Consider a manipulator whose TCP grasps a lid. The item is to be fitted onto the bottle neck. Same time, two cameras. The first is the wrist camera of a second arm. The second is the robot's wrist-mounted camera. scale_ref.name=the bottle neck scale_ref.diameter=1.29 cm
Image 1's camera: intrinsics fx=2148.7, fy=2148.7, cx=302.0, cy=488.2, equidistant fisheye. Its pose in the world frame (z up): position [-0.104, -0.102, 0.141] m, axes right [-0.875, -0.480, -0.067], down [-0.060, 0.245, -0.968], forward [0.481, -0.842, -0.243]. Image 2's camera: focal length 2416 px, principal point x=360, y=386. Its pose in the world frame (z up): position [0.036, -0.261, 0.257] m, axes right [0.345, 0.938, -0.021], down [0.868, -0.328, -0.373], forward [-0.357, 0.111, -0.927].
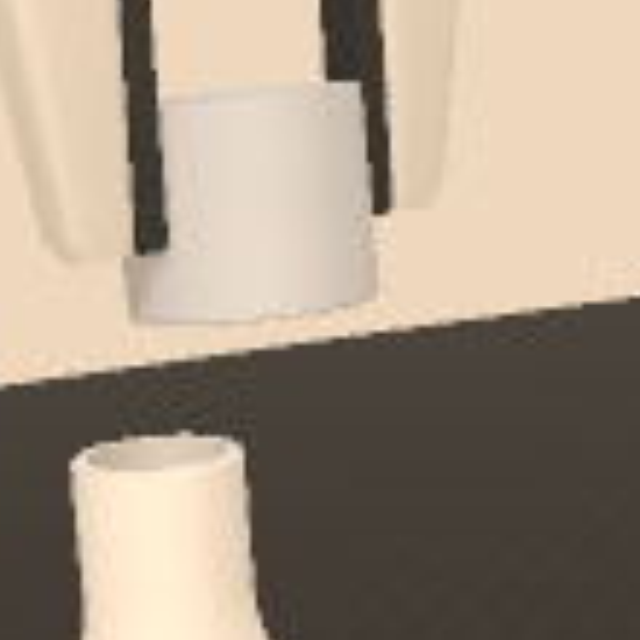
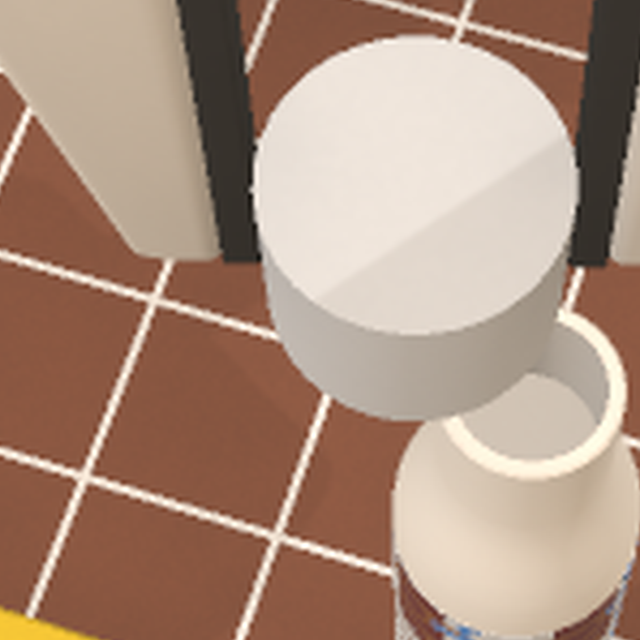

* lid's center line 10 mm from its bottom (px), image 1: x=240, y=172

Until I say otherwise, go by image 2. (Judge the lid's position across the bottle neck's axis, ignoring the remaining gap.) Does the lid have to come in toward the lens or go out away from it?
in

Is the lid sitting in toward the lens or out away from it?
out
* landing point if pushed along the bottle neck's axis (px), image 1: x=264, y=438
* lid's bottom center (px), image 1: x=254, y=305

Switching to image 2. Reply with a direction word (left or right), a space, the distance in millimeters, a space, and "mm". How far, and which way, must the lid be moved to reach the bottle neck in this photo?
right 8.1 mm

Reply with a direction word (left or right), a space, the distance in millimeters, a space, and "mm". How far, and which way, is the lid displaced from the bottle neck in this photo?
left 8.1 mm
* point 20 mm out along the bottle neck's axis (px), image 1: x=134, y=186

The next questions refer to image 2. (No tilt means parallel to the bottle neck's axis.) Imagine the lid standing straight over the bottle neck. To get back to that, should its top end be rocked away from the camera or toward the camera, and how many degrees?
Away from the camera, 2.6 degrees.

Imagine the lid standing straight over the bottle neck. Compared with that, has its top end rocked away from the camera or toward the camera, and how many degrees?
Toward the camera, 2.6 degrees.
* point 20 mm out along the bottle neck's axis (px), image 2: x=545, y=263
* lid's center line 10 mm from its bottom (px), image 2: x=414, y=222
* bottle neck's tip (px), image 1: x=156, y=453
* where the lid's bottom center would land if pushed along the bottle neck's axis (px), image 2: x=414, y=345
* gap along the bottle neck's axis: 10.2 mm
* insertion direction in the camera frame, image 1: [0.07, 0.97, 0.24]
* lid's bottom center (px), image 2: x=414, y=283
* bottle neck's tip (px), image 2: x=531, y=387
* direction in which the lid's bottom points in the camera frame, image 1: [0.10, 0.97, 0.21]
